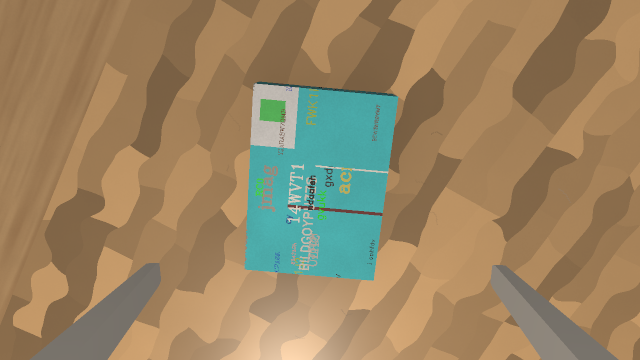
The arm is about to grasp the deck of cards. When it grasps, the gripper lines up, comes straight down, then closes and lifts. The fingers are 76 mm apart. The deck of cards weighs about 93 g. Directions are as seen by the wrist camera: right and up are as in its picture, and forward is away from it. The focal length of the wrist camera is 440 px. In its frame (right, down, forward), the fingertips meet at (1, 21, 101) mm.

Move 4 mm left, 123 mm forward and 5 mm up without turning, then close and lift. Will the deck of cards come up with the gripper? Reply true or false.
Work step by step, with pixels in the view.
Open fingertips: (240, 212) and (389, 212)
Their height above the table: 11 mm
Way in: clear.
The fingers overlap it by 8 mm from their tips.
Width at the pads: 66 mm
Once gripped, the pads press on it about 5° from head-on.
Weight: about 93 g
Center of mass: (317, 182), 15 mm horizontally from the middle of where it's gripped
The pads can hold that.
Answer: true

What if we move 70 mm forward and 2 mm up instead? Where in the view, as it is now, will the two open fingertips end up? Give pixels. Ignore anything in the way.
(225, 229) and (420, 230)
